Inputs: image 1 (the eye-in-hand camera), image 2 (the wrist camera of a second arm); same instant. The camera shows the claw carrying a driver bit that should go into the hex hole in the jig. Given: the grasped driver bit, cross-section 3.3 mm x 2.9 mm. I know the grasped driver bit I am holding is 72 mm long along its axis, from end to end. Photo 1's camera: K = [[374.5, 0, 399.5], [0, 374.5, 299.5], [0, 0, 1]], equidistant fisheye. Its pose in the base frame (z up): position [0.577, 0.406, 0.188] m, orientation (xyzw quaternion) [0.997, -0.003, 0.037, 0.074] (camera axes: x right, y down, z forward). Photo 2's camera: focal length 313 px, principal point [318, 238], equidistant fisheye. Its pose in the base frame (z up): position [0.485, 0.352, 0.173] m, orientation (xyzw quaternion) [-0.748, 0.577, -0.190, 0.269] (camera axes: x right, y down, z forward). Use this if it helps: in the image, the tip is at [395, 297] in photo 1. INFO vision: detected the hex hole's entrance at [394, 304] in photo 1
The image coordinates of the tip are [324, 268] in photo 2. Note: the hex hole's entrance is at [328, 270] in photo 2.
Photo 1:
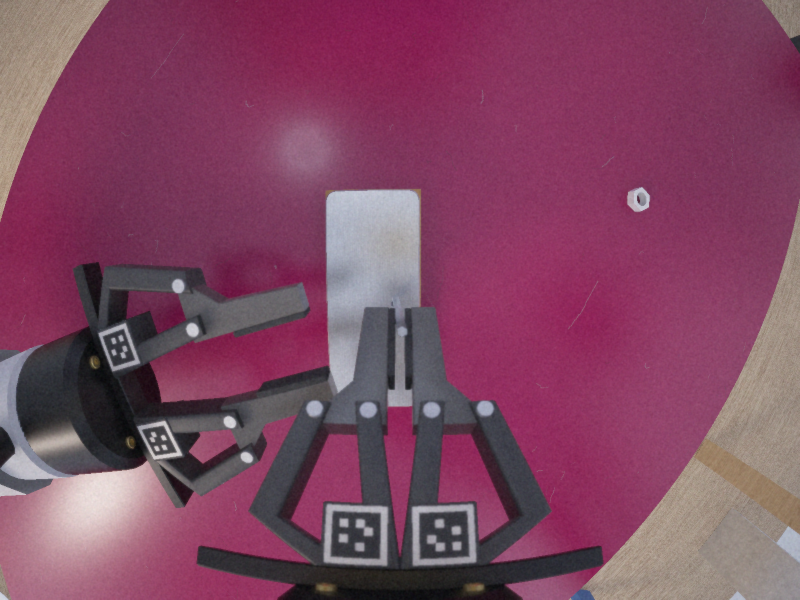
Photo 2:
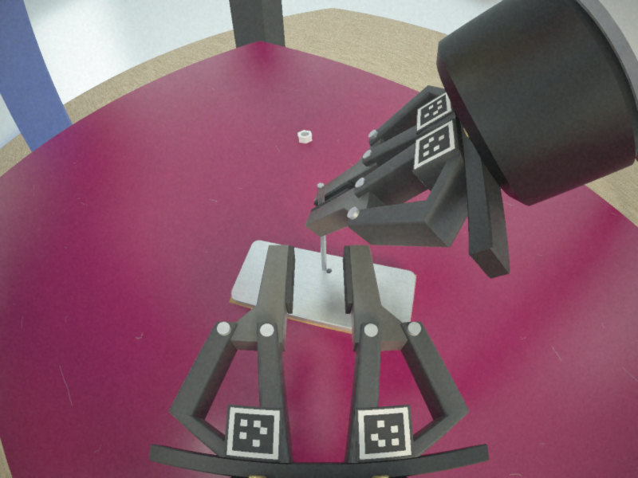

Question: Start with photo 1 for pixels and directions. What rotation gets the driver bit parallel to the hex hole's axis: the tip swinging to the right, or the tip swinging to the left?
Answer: right

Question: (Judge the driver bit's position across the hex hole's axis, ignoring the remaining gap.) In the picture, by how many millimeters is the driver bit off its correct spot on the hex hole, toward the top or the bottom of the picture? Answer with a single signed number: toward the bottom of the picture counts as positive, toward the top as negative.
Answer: -3 mm

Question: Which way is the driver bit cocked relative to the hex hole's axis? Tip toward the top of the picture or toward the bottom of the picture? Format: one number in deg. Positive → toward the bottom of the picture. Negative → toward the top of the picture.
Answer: 0

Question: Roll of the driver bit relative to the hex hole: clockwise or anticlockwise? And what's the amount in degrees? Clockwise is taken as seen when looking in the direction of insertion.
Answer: Unclear from this view: probably between 13° clockwise and 22° anticlockwise. I'd look again from closer, or from another side.
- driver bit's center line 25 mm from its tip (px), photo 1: [397, 306]
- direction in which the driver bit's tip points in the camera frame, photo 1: [-0.04, -0.15, 0.99]
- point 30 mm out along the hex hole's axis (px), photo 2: [327, 244]
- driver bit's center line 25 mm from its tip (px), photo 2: [323, 245]
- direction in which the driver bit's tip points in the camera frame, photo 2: [0.04, 0.59, 0.80]
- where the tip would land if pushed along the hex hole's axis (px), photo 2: [324, 269]
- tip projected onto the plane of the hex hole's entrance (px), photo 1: [395, 297]

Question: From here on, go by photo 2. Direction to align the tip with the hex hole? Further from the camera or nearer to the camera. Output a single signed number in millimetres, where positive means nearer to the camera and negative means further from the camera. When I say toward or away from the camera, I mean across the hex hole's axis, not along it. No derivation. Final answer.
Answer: 1
